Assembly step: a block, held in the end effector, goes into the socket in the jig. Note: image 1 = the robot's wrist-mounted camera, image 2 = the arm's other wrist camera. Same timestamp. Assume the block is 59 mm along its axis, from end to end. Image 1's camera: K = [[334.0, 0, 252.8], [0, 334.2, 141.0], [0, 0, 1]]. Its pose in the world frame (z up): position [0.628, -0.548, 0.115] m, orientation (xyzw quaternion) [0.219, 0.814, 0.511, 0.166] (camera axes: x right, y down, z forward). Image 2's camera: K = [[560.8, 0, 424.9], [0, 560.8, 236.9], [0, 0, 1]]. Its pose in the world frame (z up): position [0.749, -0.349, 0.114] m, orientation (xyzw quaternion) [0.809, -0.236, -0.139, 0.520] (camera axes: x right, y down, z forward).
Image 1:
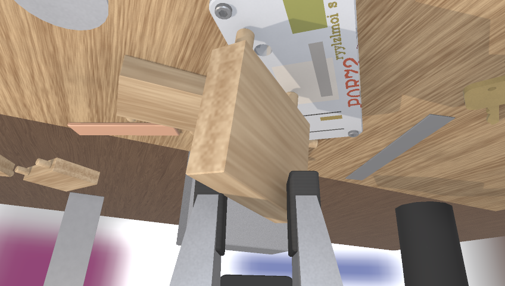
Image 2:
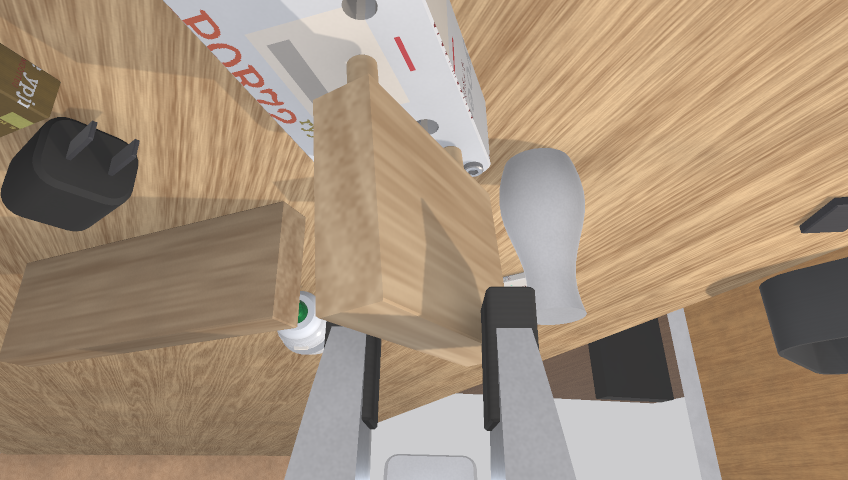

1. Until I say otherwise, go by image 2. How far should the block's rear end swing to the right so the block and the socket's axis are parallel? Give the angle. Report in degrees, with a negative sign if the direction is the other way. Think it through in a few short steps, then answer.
Leading end at (410, 113)
50 mm back along its center line: (429, 298)
If it were straight, that would be at (413, 299)
The difference has a component of 16.6 px to the right
At about 4.58 px/mm, that's 16.6 / 4.58 = 3.6 mm
Its rear end leans asin(3.6 / 50) = 4° that way, so its leading end points to the left
Final answer: -4

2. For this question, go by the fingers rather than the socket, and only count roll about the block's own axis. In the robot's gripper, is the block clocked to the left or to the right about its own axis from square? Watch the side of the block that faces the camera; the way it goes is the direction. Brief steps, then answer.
Across its leading end, its midline runs from (399, 117) to (422, 108)
Square in the fingers, that would run from (398, 114) to (423, 111)
So it's rolled about 29° to the left
Final answer: Left

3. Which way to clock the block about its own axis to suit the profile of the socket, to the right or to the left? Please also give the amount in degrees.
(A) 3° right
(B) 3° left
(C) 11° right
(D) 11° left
C

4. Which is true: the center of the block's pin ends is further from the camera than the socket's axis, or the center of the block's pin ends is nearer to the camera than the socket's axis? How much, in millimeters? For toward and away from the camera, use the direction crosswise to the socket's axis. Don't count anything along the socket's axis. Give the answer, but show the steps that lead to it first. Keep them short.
Image 2: leading end at (410, 113), socket at (397, 75)
Image 1: leading end at (271, 67), socket at (276, 80)
Let g be the gap along the axis, d the offset away from image 2's camera, and s the offset to the right in image 2
s ≈ 3.3 mm
In image 2 it looks 9.2 mm out along the axis: 0.75 g + 0.66 d - 0.01 s = 9.2
In image 1 it looks -5.4 mm out along the axis: 0.82 g - 0.58 d - 0.05 s = -5.4
Solving: g = 1.9 mm, d = 11.8 mm
Final answer: Further, 11.8 mm
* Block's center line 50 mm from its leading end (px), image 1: (258, 178)
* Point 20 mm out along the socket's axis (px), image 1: (275, 118)
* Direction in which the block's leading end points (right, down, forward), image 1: [0.12, -0.90, 0.42]
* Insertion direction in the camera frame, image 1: [0.05, -0.91, 0.42]
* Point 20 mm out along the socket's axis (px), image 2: (397, 146)
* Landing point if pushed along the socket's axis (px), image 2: (410, 107)
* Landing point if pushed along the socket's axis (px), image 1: (271, 64)

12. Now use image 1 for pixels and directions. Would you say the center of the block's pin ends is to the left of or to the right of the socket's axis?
Left
